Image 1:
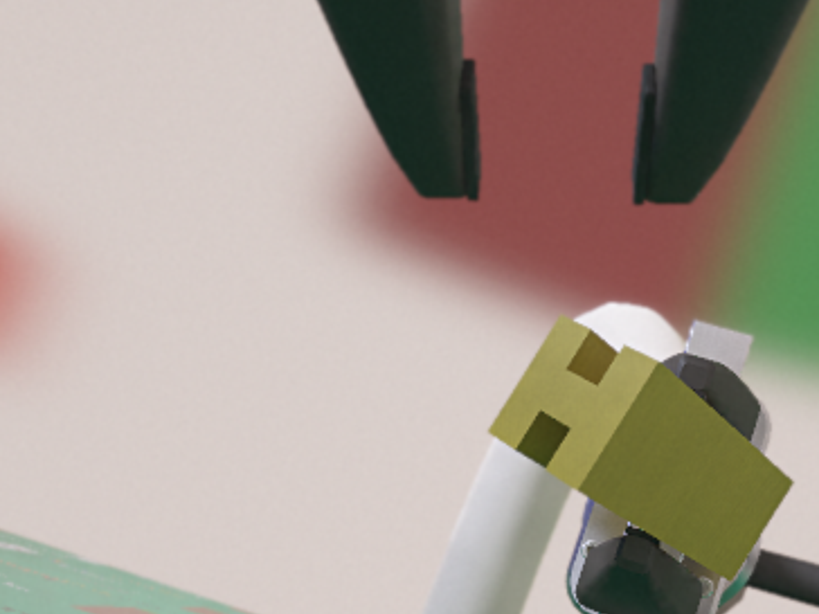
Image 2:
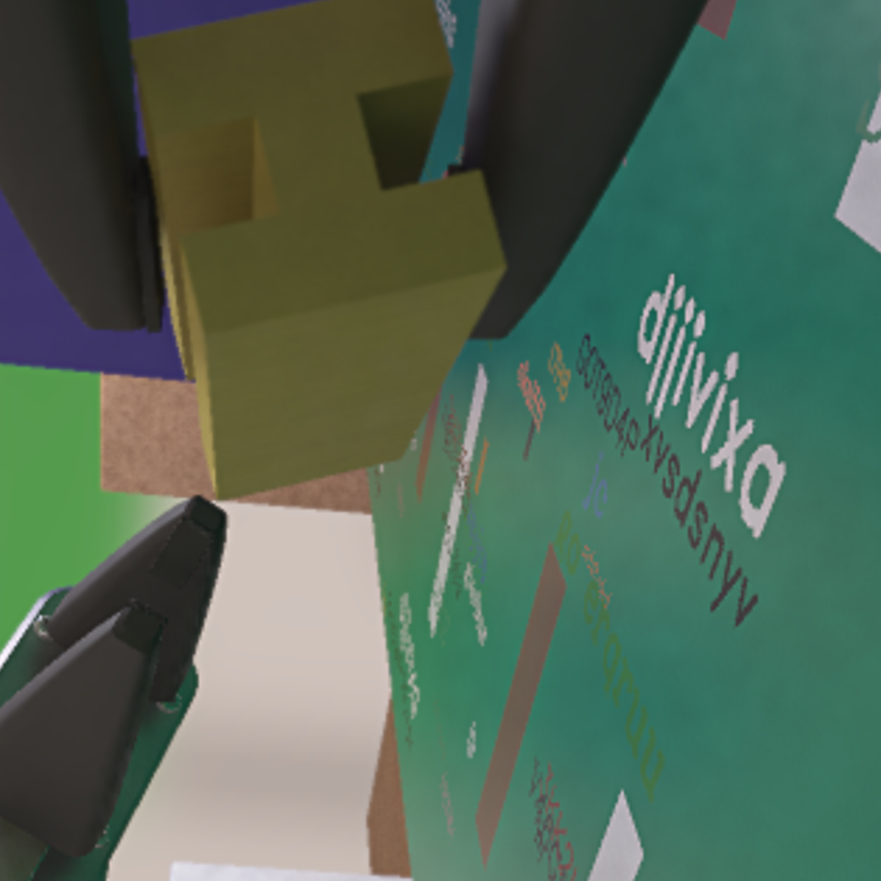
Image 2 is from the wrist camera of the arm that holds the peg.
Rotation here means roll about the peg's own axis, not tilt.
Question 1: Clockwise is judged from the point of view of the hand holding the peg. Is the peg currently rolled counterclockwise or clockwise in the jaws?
counterclockwise
